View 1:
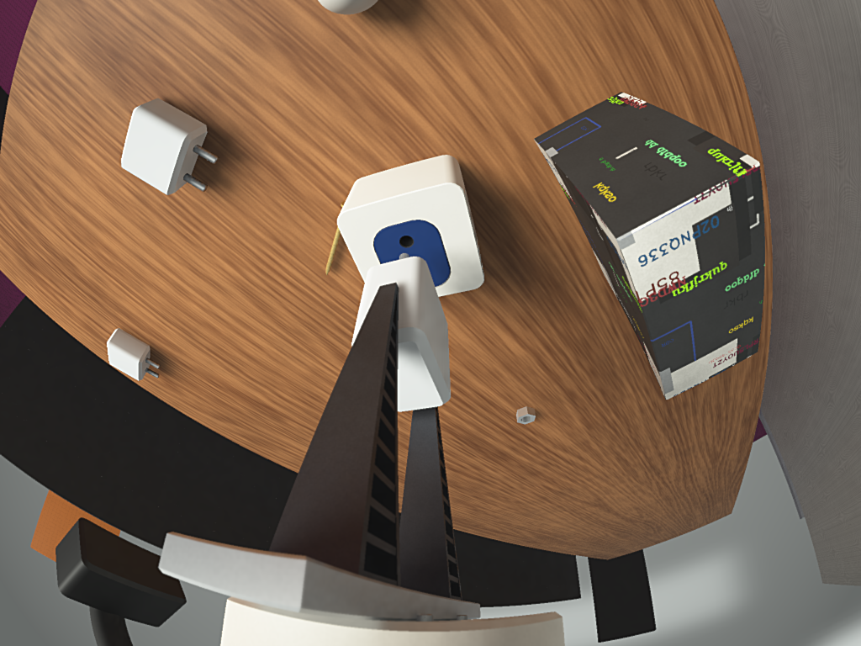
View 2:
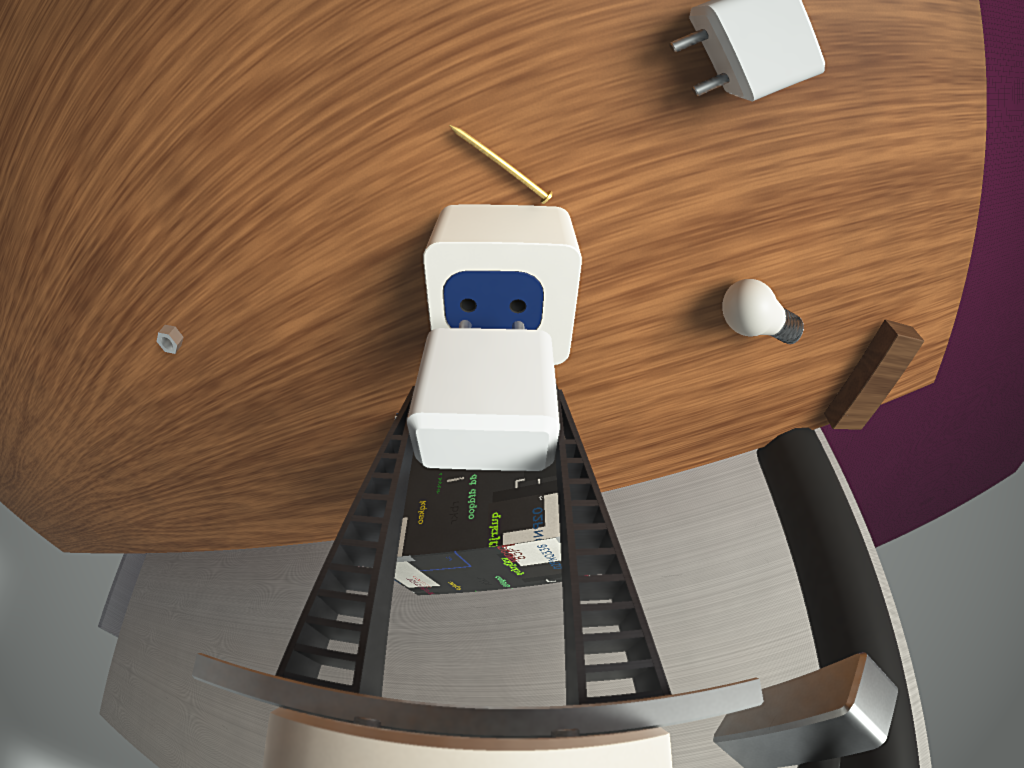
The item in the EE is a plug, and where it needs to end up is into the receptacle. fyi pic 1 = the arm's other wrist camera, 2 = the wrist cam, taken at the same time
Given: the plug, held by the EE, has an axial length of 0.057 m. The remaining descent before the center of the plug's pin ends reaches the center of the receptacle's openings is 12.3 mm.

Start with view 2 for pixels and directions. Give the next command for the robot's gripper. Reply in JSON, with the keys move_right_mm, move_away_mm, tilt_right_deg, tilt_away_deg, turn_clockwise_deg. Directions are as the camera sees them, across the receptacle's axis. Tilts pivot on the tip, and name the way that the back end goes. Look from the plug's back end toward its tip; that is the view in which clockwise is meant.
{"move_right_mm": 0.0, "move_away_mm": 0.0, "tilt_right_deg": 0, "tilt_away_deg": 0, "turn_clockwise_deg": 0}

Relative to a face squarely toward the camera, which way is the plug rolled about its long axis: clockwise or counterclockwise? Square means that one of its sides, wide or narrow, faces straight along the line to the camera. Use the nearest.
Counterclockwise
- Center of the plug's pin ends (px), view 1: (411, 274)
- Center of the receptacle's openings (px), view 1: (412, 258)
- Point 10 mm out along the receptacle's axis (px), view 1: (411, 271)
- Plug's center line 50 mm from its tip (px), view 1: (405, 364)
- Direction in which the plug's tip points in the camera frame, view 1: [0.00, -0.69, 0.72]
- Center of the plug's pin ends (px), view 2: (491, 324)
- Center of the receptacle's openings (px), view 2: (493, 305)
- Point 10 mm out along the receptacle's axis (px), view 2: (491, 320)
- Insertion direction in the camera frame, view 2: [0.01, -0.69, 0.72]
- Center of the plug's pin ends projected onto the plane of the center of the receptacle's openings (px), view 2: (493, 305)
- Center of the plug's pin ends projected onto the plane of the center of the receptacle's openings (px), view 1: (412, 258)

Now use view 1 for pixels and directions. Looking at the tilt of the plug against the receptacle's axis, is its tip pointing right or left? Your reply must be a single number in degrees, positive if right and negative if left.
0
